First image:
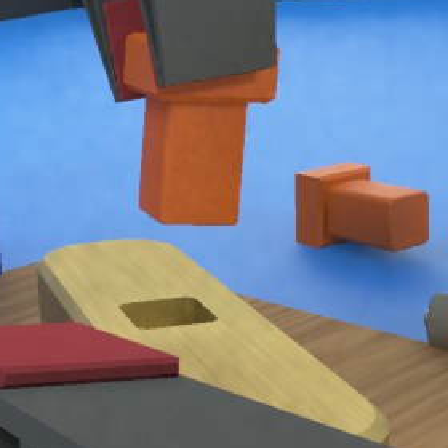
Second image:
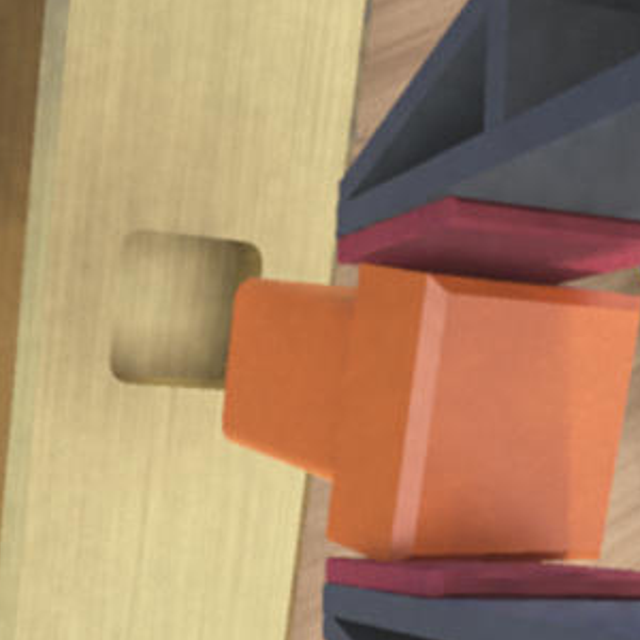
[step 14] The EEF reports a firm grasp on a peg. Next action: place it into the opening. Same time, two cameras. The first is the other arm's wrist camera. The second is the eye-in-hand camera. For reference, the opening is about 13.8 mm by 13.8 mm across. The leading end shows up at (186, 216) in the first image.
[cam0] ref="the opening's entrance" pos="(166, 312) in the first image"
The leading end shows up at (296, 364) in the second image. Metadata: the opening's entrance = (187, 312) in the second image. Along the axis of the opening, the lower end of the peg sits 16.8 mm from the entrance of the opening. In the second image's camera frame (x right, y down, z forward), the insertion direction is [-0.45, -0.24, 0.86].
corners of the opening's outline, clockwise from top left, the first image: (116, 304), (193, 295), (221, 321), (138, 330)
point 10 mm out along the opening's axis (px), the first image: (164, 255)
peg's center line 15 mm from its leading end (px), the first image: (193, 126)
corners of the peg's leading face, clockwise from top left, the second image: (234, 275), (373, 288), (353, 446), (216, 442)
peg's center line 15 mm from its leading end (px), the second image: (402, 394)
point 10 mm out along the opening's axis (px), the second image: (229, 325)
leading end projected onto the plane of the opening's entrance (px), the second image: (219, 337)
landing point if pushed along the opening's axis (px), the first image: (190, 314)

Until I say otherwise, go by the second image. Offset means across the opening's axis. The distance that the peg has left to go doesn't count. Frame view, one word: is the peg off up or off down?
down

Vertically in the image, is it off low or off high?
Low

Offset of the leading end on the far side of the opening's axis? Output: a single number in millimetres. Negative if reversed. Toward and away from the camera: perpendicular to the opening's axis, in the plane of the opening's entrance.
+3.8

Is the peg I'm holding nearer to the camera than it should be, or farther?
It's farther than it should be.

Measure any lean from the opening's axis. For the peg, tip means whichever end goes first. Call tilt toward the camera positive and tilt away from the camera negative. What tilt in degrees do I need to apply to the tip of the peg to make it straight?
-6.6°

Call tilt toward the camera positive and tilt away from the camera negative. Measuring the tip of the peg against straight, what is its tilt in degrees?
+6.6°

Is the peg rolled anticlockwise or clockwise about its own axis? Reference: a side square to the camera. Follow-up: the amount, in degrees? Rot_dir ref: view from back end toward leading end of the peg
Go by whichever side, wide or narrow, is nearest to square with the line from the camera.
10.3 deg anticlockwise

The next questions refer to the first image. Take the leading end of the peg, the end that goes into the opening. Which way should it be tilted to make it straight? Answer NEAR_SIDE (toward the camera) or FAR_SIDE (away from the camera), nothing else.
FAR_SIDE
